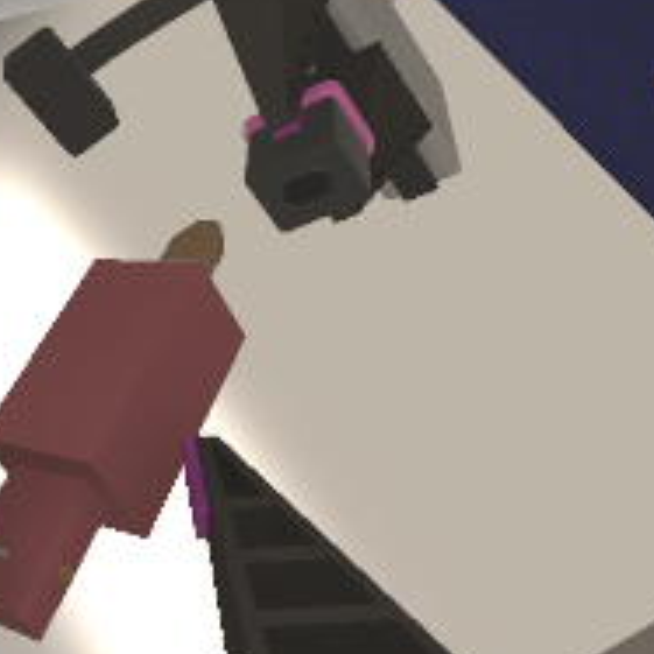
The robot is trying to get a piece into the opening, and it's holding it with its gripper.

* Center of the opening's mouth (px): (307, 189)
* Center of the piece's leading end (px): (209, 225)
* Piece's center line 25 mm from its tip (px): (151, 327)
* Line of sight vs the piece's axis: 54.3°
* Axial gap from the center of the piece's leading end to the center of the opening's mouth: 30.3 mm
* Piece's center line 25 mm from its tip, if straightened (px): (194, 318)
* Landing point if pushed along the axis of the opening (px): (222, 139)
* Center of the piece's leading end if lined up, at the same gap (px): (306, 281)

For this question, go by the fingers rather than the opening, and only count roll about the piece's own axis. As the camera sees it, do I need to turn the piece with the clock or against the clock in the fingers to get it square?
with

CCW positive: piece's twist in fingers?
+31.4°

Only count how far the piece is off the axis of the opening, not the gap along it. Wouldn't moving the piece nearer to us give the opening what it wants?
No

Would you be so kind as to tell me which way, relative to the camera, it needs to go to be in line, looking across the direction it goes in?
Away from the camera

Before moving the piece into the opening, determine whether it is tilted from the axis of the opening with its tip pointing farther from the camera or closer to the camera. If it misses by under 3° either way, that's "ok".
Closer

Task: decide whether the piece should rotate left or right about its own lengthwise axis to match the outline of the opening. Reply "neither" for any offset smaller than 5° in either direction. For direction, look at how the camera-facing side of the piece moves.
Left

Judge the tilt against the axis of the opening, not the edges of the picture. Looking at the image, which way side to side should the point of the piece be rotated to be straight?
Left

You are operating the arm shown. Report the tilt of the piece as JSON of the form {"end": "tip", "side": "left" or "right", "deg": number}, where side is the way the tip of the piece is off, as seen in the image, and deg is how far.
{"end": "tip", "side": "right", "deg": 17.8}
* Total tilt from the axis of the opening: 21.7°
